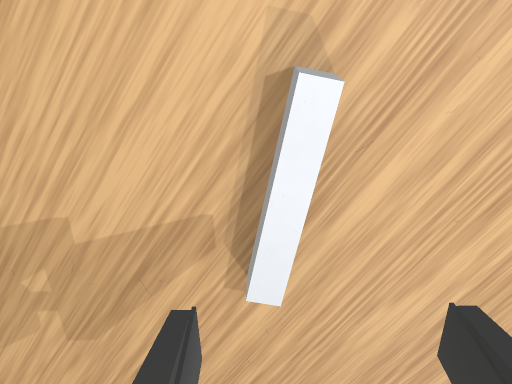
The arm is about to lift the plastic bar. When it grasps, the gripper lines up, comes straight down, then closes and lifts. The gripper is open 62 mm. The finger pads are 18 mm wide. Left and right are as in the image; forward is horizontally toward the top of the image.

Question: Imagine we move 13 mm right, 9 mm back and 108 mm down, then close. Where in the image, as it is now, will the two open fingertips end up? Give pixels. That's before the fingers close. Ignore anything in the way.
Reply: (254, 190) and (373, 187)

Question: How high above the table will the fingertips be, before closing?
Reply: 7 mm

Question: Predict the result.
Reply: It's held firmly, and lifts cleanly.

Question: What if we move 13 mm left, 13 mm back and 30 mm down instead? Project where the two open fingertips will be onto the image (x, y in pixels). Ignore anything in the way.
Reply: (177, 294) and (358, 291)
